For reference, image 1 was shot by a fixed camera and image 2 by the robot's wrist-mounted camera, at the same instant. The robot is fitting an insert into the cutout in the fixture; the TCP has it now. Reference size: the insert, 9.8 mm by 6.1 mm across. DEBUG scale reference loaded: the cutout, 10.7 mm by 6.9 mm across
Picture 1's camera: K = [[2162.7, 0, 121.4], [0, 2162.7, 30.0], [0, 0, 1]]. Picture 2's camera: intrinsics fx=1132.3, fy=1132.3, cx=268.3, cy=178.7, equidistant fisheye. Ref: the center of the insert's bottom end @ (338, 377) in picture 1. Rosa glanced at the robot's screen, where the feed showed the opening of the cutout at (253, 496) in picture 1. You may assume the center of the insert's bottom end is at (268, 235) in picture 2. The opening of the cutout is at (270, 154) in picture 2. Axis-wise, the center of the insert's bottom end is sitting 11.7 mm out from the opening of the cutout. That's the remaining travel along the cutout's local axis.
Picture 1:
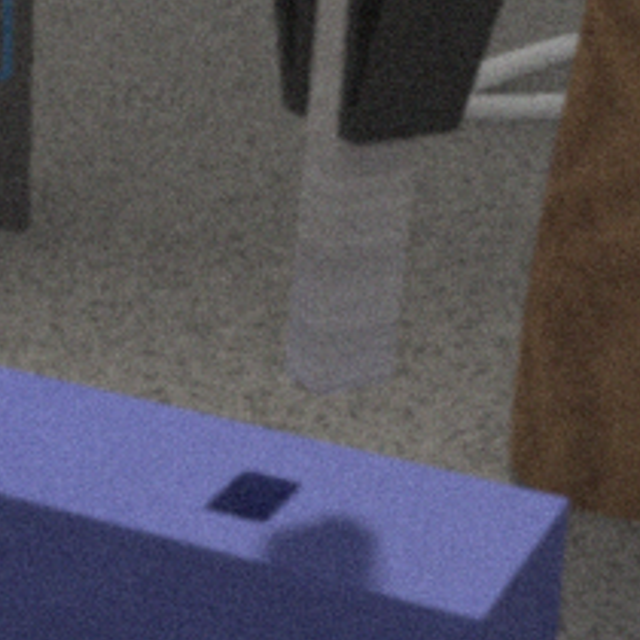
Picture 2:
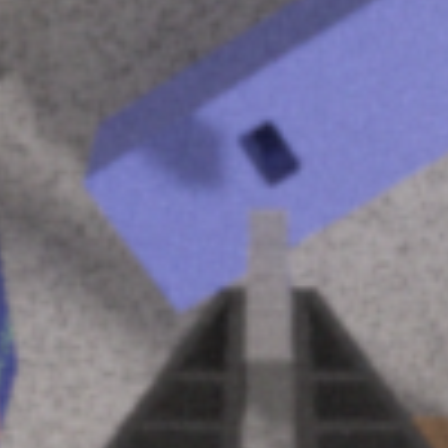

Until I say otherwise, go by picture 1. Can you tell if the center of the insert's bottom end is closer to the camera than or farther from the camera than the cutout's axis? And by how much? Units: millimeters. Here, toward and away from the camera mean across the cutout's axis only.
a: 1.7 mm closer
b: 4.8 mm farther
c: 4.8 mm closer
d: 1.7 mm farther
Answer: b
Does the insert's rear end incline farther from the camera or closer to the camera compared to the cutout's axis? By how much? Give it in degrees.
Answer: 2 deg closer
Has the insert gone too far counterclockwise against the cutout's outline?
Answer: No
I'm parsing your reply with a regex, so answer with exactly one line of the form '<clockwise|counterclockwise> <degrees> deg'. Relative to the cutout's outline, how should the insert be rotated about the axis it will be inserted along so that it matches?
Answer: counterclockwise 32 deg
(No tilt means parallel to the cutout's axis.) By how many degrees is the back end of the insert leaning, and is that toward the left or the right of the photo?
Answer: 2°, toward the right.
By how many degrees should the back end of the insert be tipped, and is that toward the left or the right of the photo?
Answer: 2°, toward the left.
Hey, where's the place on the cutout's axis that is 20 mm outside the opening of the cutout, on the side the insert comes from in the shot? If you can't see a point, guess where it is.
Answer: (262, 314)
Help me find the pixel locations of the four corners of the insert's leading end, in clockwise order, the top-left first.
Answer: (282, 373), (359, 358), (393, 381), (316, 397)
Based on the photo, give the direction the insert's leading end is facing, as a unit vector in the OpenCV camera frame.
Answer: [-0.06, 0.96, 0.28]
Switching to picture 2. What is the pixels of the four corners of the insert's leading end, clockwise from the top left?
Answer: (248, 206), (288, 206), (287, 263), (249, 263)
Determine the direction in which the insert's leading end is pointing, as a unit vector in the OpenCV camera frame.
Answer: [0.00, -0.37, 0.93]
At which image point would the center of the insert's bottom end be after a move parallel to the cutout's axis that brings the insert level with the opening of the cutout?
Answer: (264, 206)
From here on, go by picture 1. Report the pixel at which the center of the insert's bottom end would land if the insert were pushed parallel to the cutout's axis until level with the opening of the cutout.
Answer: (332, 481)
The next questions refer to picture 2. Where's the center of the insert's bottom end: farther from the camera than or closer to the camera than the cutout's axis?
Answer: farther
